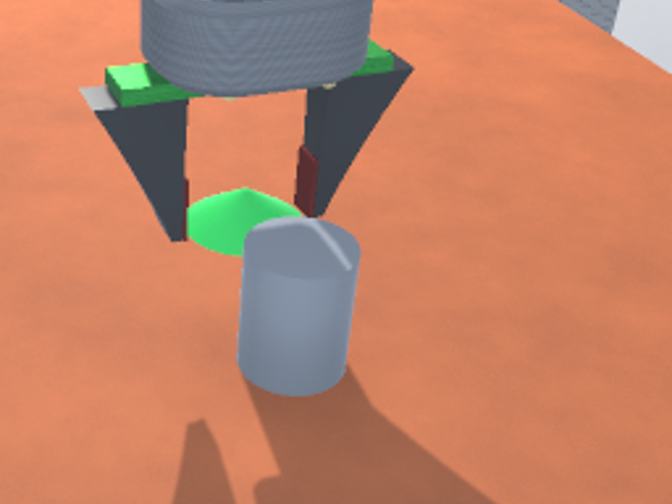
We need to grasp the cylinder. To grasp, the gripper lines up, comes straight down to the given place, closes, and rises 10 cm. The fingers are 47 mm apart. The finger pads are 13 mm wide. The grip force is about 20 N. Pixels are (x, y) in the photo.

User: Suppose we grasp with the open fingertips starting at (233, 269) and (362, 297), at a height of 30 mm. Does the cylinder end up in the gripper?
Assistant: Yes
